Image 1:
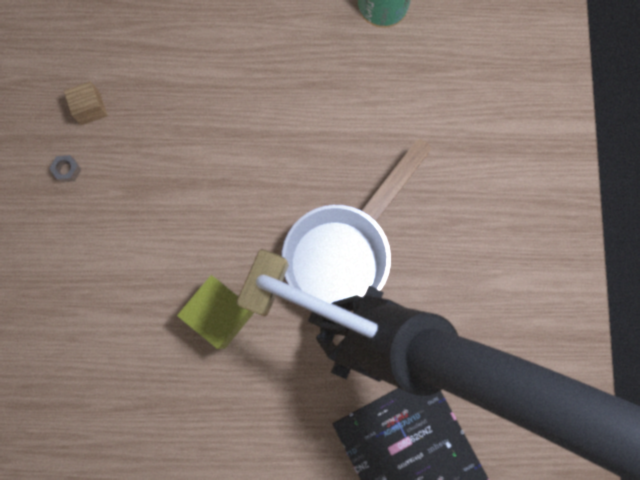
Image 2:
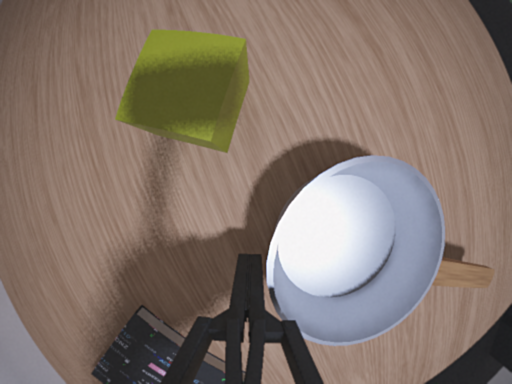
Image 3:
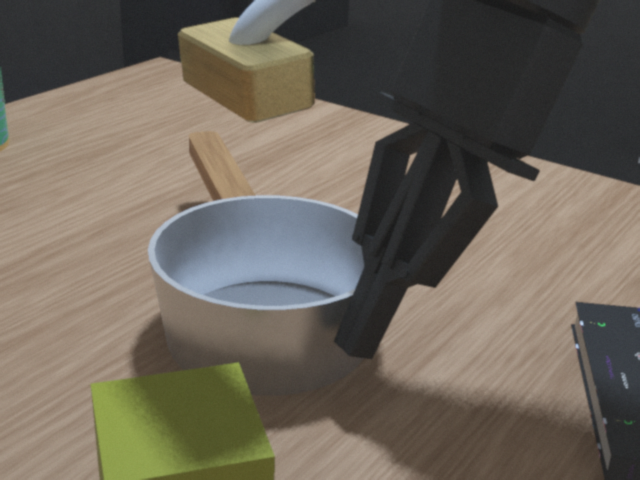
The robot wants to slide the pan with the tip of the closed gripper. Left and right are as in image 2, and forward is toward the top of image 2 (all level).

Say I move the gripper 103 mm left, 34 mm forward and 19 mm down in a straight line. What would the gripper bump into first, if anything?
Nothing
